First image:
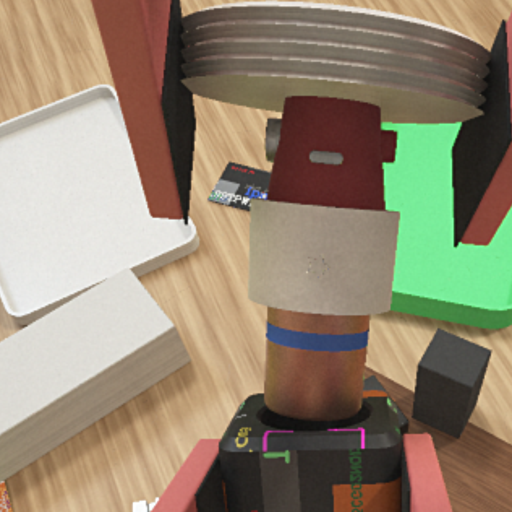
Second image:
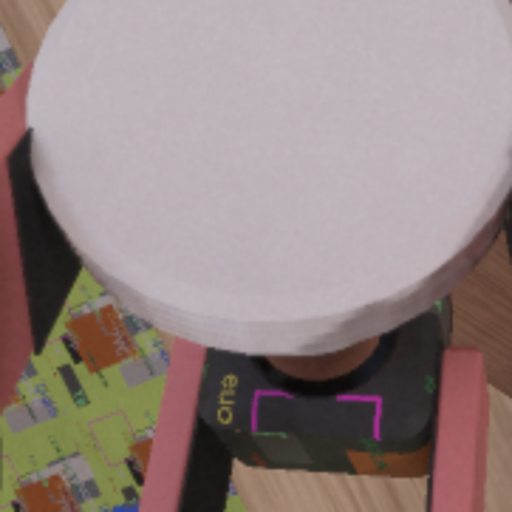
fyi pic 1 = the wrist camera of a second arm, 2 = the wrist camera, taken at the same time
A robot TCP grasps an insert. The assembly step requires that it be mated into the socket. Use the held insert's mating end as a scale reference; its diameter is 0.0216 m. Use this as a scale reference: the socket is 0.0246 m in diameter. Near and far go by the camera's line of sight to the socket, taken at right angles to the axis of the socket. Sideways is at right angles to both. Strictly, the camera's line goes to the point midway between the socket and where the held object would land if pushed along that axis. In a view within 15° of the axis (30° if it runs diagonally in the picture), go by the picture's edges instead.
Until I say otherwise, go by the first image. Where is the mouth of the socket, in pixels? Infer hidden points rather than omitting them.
[315, 411]
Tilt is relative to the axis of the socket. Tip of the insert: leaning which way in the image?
Left
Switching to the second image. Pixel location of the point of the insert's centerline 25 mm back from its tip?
[307, 249]
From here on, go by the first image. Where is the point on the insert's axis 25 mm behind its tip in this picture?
[320, 290]
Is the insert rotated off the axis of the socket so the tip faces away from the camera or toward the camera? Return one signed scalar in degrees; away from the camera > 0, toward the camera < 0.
0
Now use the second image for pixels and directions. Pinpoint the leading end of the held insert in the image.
[318, 316]
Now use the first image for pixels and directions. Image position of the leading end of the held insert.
[312, 405]
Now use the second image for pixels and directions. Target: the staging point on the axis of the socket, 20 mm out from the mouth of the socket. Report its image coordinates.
[299, 269]
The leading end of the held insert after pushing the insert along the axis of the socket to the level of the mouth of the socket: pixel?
[320, 319]
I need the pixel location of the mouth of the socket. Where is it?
[322, 320]
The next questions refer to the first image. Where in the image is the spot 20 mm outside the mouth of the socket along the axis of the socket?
[310, 320]
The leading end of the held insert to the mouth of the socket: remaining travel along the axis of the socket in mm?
1.3 mm
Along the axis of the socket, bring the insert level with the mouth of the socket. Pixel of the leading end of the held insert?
[313, 411]
